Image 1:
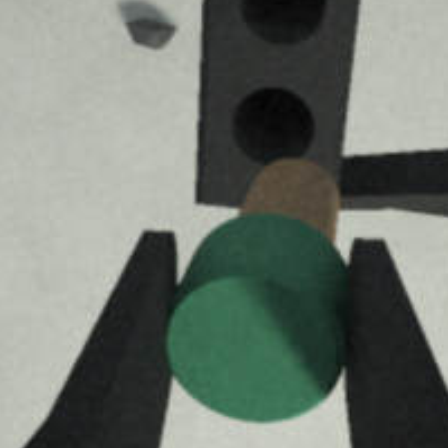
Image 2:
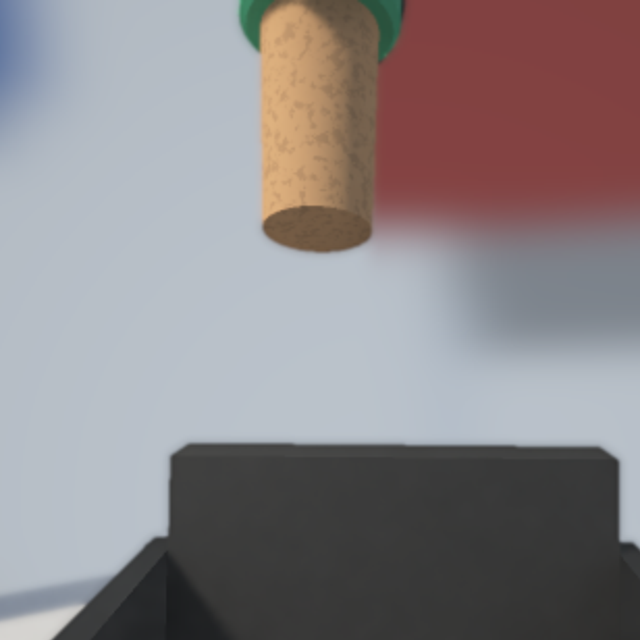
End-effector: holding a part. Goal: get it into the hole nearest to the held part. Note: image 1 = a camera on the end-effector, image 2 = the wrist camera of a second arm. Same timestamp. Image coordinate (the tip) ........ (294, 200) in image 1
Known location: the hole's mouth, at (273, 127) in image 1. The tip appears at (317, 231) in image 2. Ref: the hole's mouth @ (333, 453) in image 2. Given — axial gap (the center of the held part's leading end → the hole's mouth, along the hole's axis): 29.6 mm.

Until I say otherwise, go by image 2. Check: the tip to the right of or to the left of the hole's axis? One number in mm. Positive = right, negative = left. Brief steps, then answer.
Tip at (317, 231), hole at (333, 453)
Gap along the axis ≈ 29.6 mm
Pushed straight in, it lands at (314, 448)
Its miss has a component of 18.7 px left
Scale that way ≈ 7.24 px/mm
Offset = 18.7 / 7.24 = 2.6 mm
So: -2.6

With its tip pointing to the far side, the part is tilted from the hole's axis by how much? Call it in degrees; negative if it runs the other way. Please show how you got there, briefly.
Tip at (317, 231)
30 mm back along its center line: (320, 22)
If it were straight, that would be at (320, 15)
The difference has a component of 6.1 px to the far side
At about 4.73 px/mm, that's 6.1 / 4.73 = 1.3 mm
Its back end leans asin(1.3 / 30) = 2° that way, so its tip points to the near side
So: -2

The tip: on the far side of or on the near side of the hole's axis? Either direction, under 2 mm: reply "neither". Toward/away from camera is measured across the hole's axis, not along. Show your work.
Image 2: tip at (317, 231), hole at (333, 453)
Image 1: tip at (294, 200), hole at (273, 127)
Let g be the gap along the axis, d the offset away from image 2's camera, and s the offset to the right in image 2
s ≈ -2.6 mm
In image 2 it looks 30.1 mm out along the axis: 0.99 g - 0.1 d = 30.1
In image 1 it looks 6.9 mm across the axis (right is positive): -0.96 d - 0.29 s = 6.9
Solving: g = 29.8 mm, d = -6.4 mm
So: near side

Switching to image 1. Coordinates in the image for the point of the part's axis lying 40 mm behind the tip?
(256, 330)

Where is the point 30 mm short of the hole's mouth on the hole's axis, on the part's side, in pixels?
(255, 186)

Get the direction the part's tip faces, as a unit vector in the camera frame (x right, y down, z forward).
[0.15, -0.41, 0.90]

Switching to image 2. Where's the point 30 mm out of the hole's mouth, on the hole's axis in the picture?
(335, 246)

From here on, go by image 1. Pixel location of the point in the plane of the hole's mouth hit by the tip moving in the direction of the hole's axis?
(305, 140)

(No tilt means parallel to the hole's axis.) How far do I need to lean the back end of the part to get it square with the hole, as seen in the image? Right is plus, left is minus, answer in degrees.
2°

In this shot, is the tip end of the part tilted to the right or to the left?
It's tilted to the right.
